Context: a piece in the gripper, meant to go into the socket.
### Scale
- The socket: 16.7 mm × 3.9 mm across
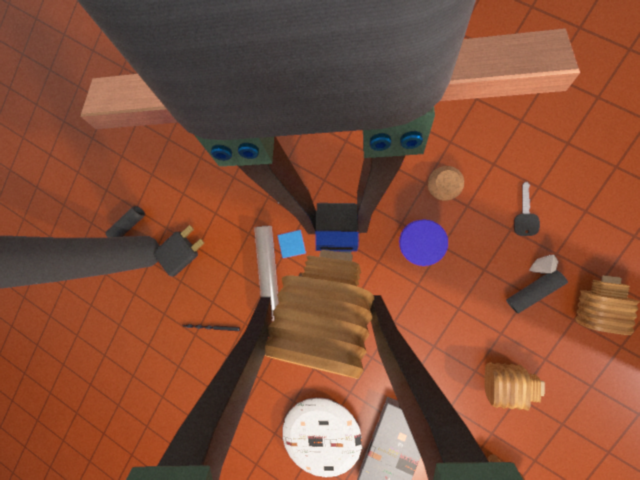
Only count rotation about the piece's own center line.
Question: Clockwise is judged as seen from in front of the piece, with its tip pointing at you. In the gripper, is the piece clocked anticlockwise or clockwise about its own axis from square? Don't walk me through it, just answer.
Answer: Clockwise
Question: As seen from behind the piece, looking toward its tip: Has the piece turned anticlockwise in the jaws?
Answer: Yes
